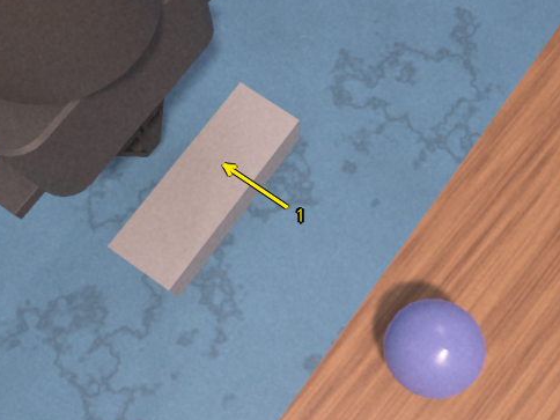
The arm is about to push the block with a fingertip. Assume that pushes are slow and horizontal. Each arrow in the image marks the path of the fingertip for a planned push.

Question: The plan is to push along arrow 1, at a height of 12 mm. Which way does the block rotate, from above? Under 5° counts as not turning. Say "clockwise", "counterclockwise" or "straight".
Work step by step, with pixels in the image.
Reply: The push goes from (286, 206) to (224, 165).
In the image, it goes mostly left.
The center of mass is at (209, 189).
The push's line passes above the center of mass.
Pushing left, above the center of mass, turns it counterclockwise.
Answer: counterclockwise
